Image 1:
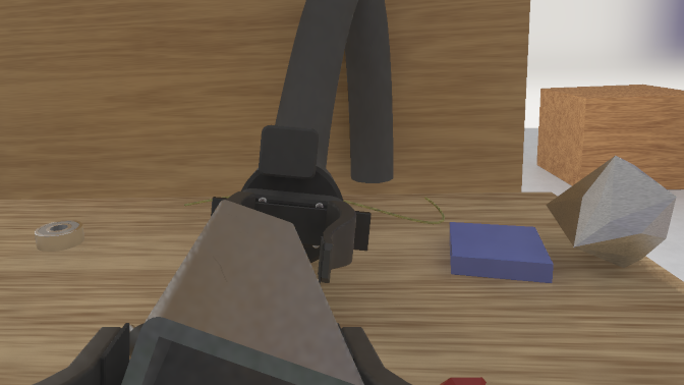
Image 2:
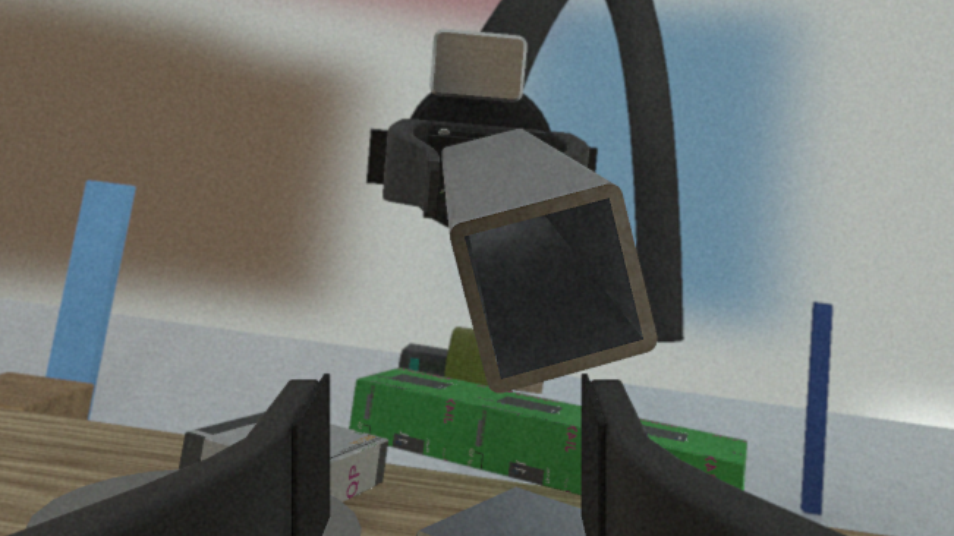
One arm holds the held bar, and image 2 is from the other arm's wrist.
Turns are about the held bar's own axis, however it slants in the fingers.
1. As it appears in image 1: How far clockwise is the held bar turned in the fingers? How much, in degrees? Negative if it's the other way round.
+19

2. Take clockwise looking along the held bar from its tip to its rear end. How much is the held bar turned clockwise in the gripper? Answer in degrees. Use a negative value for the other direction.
-19

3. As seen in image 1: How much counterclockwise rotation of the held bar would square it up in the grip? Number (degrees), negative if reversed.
+19

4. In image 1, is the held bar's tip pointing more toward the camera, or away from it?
away

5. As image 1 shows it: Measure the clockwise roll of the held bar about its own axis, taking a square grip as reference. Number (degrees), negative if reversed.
+19
